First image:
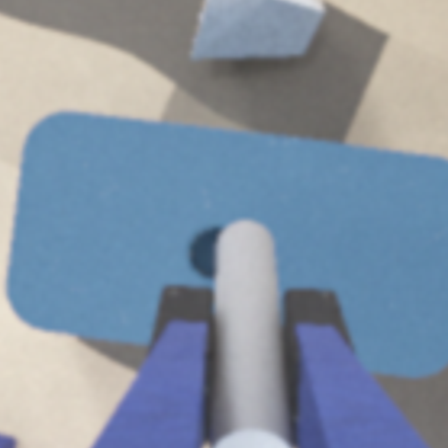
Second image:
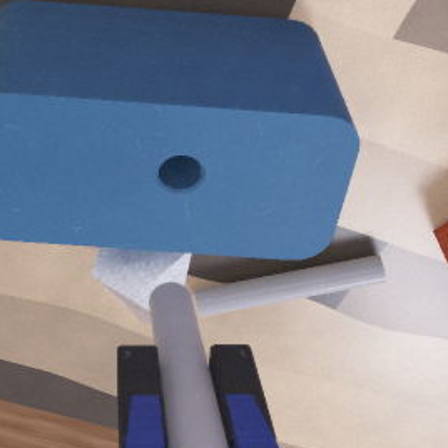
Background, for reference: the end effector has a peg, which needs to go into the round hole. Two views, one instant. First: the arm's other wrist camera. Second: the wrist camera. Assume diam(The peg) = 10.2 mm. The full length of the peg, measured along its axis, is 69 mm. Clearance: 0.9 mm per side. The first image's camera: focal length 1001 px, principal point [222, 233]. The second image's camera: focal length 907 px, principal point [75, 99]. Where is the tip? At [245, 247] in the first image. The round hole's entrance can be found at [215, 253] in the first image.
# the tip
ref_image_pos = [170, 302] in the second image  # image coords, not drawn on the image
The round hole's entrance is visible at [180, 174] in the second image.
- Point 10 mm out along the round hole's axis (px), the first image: [215, 254]
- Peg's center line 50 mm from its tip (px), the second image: [191, 417]
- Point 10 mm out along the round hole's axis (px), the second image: [183, 197]
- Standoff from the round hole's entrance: 45.9 mm
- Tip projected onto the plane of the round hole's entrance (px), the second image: [159, 180]
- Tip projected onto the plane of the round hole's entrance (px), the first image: [240, 245]
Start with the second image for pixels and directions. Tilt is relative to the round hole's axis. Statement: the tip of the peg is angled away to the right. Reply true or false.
false
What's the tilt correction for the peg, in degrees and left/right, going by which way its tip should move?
3° right
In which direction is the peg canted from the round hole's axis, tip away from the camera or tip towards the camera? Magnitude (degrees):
Away, 22°
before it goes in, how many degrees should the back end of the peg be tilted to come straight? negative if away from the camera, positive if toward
-22°
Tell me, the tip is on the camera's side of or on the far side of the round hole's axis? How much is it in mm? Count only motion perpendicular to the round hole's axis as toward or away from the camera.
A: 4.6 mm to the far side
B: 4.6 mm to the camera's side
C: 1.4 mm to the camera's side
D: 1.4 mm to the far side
D
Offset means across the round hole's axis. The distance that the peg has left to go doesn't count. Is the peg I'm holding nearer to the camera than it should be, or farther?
It's farther than it should be.
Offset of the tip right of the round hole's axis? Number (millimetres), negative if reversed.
-5.8
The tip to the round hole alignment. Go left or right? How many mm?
Right, 5.8 mm
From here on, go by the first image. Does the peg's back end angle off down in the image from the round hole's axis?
Yes
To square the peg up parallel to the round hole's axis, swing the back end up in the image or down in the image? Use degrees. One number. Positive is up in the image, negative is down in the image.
+22
